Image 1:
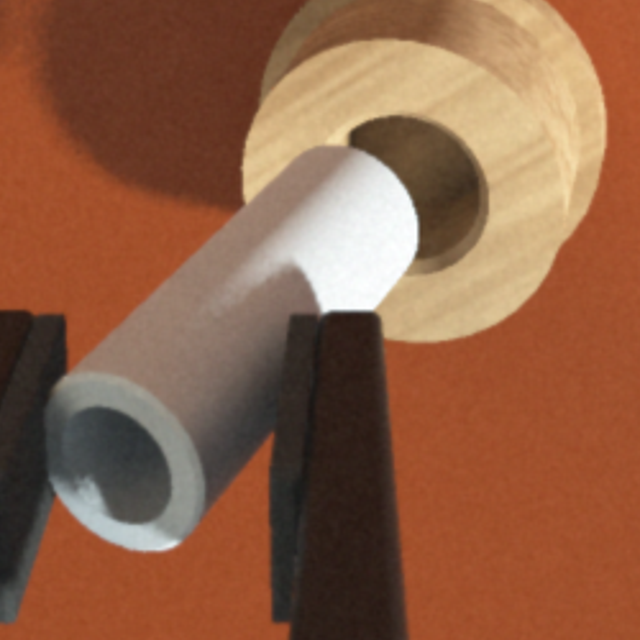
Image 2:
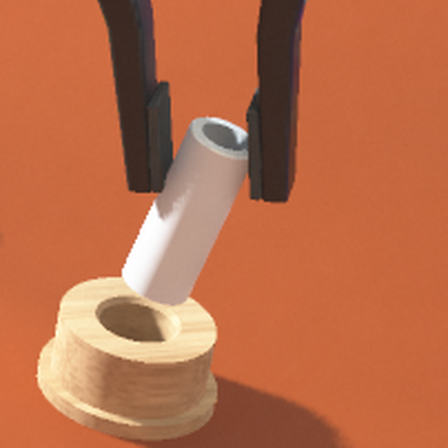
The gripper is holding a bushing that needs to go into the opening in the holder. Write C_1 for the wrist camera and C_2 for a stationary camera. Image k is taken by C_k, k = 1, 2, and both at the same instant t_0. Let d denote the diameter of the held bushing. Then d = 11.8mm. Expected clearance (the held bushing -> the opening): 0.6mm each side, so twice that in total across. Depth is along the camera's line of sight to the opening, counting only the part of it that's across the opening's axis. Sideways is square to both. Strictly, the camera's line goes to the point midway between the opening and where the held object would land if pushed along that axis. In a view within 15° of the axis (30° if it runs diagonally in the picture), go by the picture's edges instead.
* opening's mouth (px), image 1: (400, 193)
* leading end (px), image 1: (346, 216)
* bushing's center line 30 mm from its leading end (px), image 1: (128, 452)
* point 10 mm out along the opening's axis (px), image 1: (372, 257)
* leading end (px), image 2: (155, 283)
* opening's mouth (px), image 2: (138, 319)
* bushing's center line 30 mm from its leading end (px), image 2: (221, 143)
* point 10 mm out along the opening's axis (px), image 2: (147, 270)
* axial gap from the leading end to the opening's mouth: 9.6 mm
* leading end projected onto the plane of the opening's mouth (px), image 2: (146, 330)
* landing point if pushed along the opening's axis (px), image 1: (375, 158)

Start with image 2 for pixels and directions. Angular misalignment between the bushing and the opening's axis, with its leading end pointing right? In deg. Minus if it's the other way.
-12

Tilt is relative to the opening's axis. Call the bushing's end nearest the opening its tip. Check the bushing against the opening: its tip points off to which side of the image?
Left

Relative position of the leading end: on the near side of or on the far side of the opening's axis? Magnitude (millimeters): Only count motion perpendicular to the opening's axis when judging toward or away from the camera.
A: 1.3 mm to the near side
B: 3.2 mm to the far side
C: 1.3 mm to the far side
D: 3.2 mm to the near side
D

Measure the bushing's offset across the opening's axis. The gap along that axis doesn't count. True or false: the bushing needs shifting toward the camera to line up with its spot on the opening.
False

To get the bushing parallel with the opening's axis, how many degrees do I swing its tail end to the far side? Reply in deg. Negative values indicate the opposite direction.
1

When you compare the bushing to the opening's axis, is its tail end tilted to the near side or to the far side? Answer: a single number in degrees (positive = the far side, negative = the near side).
-1

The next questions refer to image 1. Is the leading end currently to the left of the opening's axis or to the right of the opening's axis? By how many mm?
left, 3.1 mm

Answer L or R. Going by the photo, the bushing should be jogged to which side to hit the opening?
R
